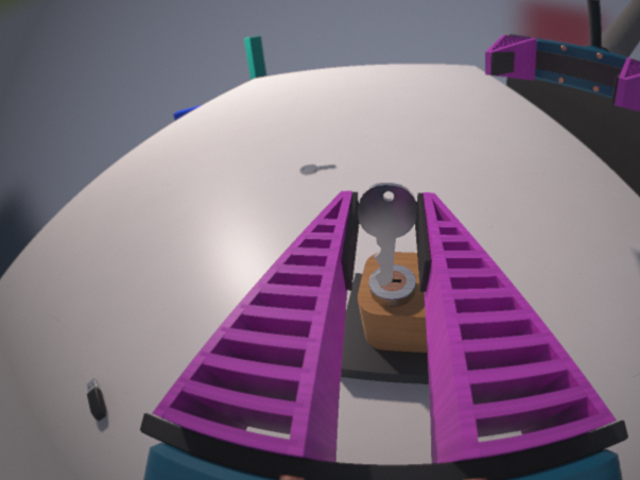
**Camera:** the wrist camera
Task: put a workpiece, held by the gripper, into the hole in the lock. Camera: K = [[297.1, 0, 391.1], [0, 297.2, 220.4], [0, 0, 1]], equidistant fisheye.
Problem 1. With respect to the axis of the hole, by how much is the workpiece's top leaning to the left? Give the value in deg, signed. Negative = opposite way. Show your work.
Lower end at [382, 284]
30 mm back along its center line: [386, 228]
If it were straight, that would be at [378, 235]
The difference has a component of 8.5 px to the right
At about 2.45 px/mm, that's 8.5 / 2.45 = 3.5 mm
Its top leans asin(3.5 / 30) = 7° that way, so its lower end points to the left
Answer: -7
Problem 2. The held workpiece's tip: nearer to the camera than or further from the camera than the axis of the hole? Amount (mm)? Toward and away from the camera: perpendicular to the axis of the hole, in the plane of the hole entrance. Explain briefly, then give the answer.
Lower end at [382, 284], hole at [392, 280]
Gap along the axis ≈ 10.7 mm
Pushed straight in, it lands at [383, 298]
Its miss has a component of 17.3 px nearer to the camera
Scale that way ≈ 1.5 px/mm
Offset = 17.3 / 1.5 = 11.5 mm
Answer: 11.5 mm nearer
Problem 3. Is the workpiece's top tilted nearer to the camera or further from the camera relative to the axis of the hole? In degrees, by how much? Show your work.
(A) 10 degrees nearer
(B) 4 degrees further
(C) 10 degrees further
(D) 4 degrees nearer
Lower end at [382, 284]
30 mm back along its center line: [386, 228]
If it were straight, that would be at [378, 235]
The difference has a component of 8.2 px further from the camera
At about 1.55 px/mm, that's 8.2 / 1.55 = 5.3 mm
Its top leans asin(5.3 / 30) = 10° that way, so its lower end points nearer to the camera
Answer: C
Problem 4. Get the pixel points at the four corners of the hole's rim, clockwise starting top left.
[383, 278], [401, 279], [401, 282], [383, 282]
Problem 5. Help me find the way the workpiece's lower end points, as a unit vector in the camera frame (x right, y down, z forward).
[-0.07, 0.89, 0.45]
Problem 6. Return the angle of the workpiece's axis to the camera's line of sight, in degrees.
51
